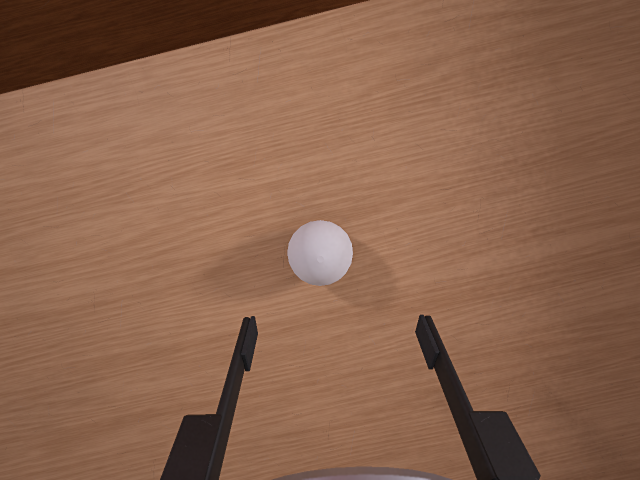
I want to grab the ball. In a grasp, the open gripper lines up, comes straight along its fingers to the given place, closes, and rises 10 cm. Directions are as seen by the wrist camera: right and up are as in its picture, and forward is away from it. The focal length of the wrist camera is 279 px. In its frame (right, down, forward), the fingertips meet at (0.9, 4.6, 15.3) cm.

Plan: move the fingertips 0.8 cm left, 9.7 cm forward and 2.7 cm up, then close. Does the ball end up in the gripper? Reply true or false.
true

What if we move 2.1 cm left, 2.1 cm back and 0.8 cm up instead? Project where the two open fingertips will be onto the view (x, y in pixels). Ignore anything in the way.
(202, 321) and (387, 319)

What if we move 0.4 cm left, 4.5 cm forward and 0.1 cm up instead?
(264, 303) and (388, 302)
